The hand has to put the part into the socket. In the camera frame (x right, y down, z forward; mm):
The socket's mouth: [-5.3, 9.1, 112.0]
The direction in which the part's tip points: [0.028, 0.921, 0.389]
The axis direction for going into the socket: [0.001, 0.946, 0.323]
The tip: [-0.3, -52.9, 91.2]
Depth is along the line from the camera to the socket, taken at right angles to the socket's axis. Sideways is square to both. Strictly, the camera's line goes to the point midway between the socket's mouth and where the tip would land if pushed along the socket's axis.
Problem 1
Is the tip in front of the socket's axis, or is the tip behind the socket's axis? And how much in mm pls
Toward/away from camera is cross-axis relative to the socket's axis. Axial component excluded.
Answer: 0 mm

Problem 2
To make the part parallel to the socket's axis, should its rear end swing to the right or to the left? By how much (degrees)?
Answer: 2 degrees right

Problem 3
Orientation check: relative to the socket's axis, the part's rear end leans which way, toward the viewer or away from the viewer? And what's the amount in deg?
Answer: 4 degrees toward

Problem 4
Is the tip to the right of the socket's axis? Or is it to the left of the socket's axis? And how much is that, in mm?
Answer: 5 mm right
